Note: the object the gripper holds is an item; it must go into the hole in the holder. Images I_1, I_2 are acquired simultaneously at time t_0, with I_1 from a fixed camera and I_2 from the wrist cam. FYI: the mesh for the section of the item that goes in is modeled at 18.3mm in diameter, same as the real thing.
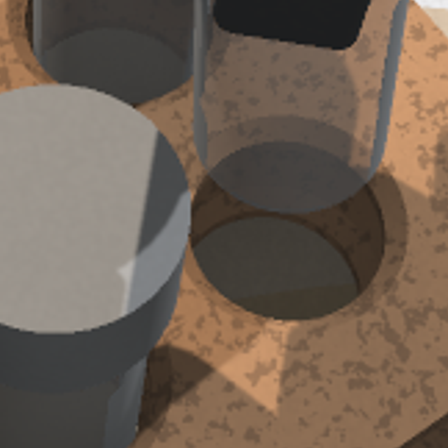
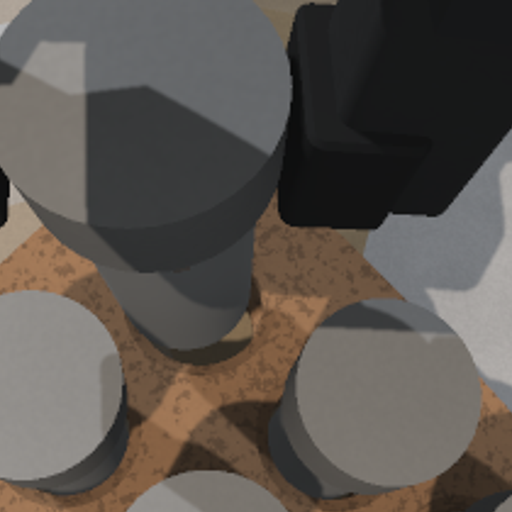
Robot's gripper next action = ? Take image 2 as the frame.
Tilt the item's rear end 4° right and 5° away from the camera, pivoting on its bottom. Shift the item 2.3 mm right and 2.0 mm away from the camera. Then guide it straight in.
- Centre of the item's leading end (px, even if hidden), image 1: [289, 135]
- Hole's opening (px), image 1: [289, 220]
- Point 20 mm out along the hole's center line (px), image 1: [314, 124]
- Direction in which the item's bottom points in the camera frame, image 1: [0.02, 0.55, 0.83]
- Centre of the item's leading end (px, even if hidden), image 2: [185, 287]
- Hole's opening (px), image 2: [200, 301]
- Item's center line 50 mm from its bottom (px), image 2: [153, 161]
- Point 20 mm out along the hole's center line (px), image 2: [205, 259]
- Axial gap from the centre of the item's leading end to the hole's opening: 12.7 mm
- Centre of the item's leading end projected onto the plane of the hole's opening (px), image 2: [183, 312]
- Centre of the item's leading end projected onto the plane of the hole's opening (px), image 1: [274, 195]
